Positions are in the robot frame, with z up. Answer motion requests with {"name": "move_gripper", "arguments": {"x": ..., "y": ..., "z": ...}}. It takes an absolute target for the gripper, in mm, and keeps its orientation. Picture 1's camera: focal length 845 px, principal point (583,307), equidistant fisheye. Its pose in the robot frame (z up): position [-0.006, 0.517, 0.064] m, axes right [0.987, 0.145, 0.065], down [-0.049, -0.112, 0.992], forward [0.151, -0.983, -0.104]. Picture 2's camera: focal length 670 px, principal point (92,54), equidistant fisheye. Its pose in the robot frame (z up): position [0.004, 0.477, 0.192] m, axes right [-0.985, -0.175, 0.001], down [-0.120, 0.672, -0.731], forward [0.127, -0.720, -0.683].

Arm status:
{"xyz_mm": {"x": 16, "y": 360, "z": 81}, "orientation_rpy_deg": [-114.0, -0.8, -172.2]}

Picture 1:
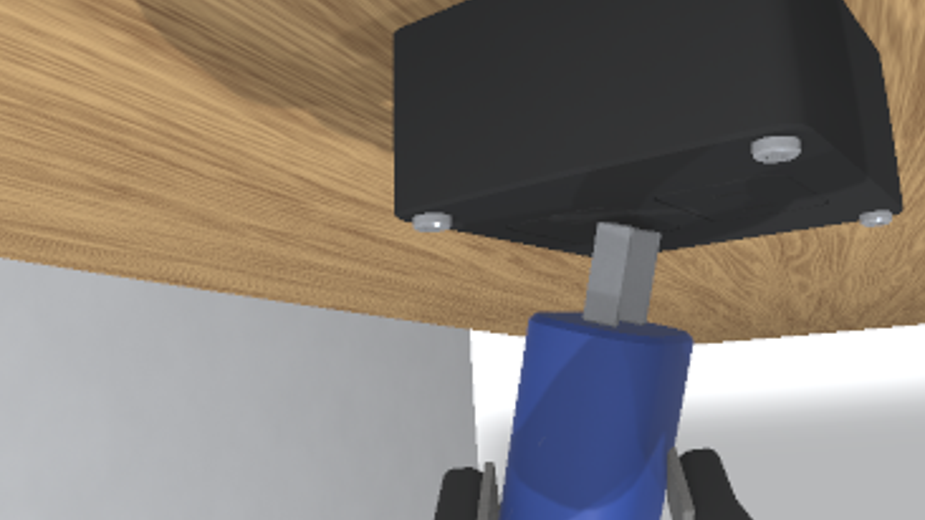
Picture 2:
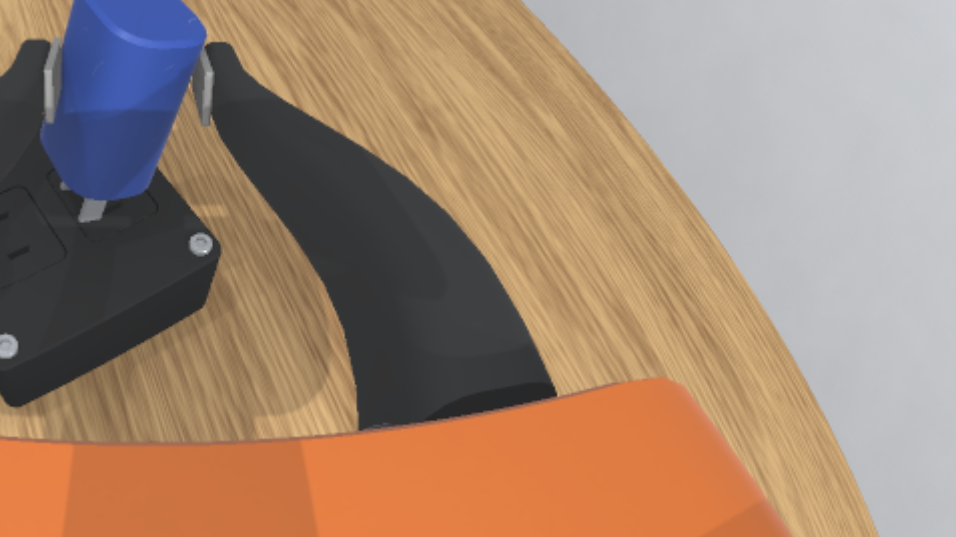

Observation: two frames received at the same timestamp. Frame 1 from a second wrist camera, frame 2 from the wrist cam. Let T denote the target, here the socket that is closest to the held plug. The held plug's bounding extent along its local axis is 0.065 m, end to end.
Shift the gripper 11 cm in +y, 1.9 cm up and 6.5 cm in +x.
{"name": "move_gripper", "arguments": {"x": 81, "y": 470, "z": 100}}
